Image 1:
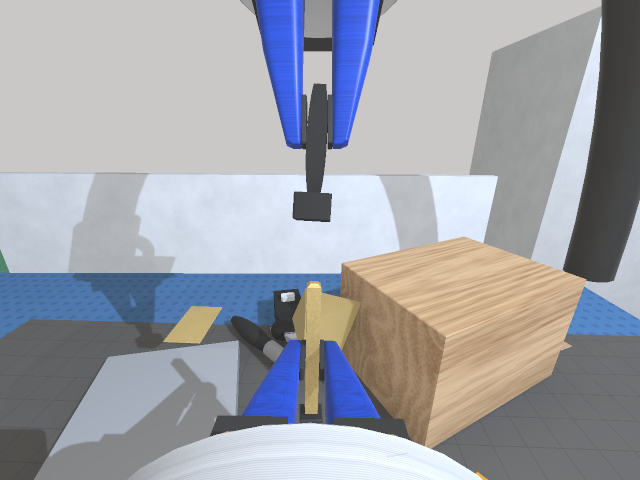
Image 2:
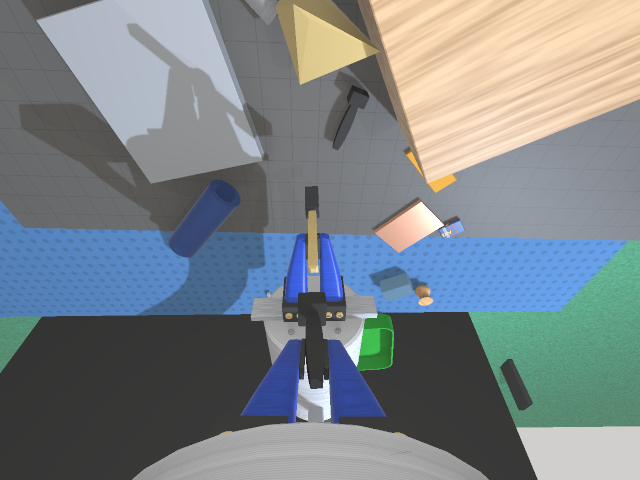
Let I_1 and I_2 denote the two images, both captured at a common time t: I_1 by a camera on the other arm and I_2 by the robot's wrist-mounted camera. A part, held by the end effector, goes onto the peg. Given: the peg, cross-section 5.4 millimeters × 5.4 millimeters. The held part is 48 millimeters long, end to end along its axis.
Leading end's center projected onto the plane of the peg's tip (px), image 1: (310, 281)

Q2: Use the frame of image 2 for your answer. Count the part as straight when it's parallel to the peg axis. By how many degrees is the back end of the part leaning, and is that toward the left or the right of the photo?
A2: 2.0°, toward the right.

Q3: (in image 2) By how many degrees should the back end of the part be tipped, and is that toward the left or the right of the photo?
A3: 2.0°, toward the left.
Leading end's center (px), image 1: (312, 220)
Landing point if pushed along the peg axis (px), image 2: (311, 270)

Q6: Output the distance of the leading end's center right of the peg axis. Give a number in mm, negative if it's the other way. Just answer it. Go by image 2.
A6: -1.2

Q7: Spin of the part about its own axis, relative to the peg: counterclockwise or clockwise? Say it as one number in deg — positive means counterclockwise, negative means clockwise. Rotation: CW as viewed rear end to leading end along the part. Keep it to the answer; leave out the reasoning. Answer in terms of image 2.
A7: -5.8

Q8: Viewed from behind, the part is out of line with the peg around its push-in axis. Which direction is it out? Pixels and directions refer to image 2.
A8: Clockwise
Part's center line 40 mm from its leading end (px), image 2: (315, 366)
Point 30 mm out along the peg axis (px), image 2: (314, 313)
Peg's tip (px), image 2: (313, 270)
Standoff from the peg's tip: 23.9 mm
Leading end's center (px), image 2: (311, 303)
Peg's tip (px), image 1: (313, 282)
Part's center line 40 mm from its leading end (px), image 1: (318, 109)

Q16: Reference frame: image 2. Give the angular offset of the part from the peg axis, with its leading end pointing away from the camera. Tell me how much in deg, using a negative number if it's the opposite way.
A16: 12.8
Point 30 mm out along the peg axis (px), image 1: (315, 203)
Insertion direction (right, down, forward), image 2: [-0.02, -0.62, 0.78]
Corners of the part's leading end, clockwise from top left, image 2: (298, 291), (325, 291), (324, 313), (298, 314)

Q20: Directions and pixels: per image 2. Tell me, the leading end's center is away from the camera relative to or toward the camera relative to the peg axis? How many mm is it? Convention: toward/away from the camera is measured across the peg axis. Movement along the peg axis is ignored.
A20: Toward, 0.4 mm
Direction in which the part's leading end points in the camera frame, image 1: [-0.06, 1.00, 0.04]

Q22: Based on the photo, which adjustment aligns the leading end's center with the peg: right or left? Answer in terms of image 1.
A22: Right

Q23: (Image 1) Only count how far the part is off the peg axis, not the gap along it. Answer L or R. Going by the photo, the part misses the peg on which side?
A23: L

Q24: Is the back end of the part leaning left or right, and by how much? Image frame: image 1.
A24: Right, 2.2°

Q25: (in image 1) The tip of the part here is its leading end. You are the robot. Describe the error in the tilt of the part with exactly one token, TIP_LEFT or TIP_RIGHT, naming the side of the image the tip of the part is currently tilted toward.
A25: TIP_LEFT
